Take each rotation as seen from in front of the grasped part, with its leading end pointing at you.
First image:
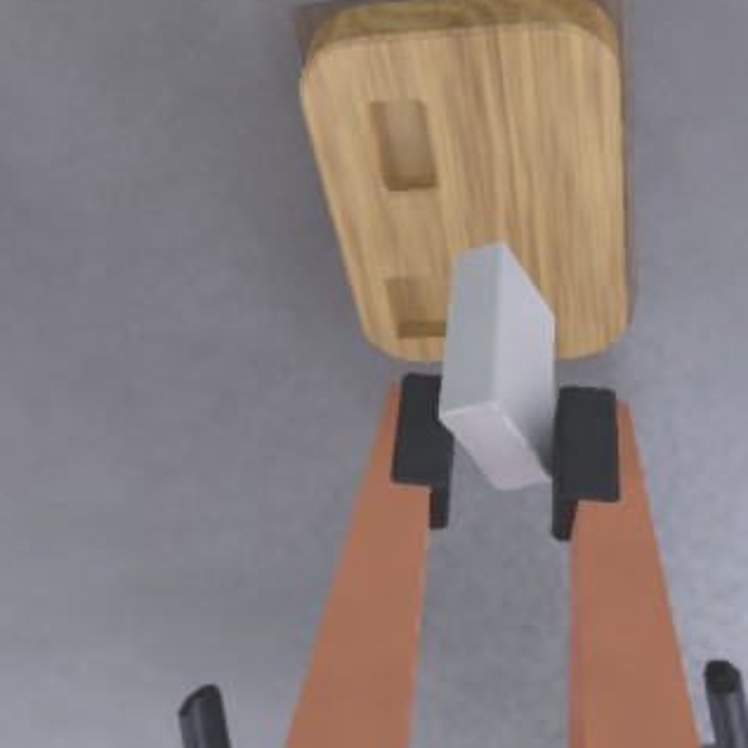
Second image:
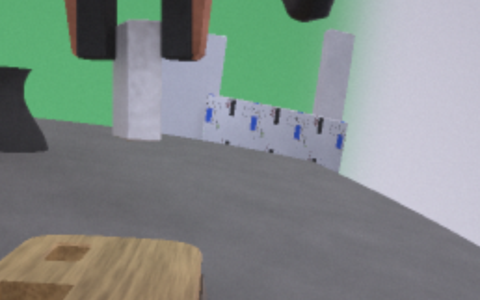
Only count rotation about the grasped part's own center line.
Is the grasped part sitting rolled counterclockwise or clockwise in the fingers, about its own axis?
Clockwise
